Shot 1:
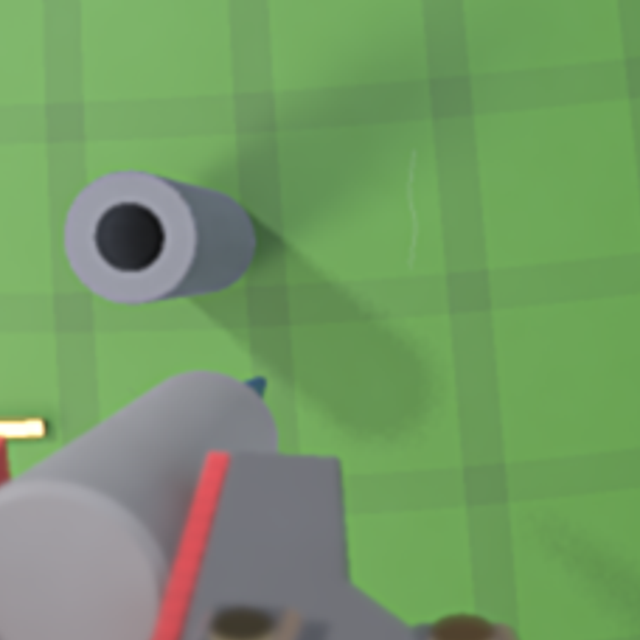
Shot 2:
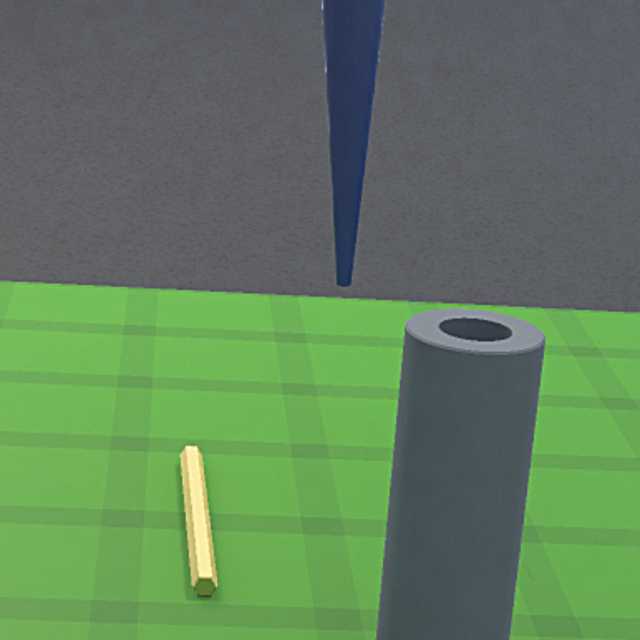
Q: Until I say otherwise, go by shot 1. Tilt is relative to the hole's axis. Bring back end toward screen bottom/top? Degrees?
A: Toward screen top, 3°
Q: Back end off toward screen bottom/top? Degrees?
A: Toward screen bottom, 3°
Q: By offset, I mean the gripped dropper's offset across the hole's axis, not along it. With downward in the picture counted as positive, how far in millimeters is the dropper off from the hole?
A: +24.0 mm
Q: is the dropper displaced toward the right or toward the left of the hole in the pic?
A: toward the right
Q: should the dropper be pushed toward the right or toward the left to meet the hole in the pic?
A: toward the left
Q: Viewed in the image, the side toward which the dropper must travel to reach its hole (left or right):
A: Left
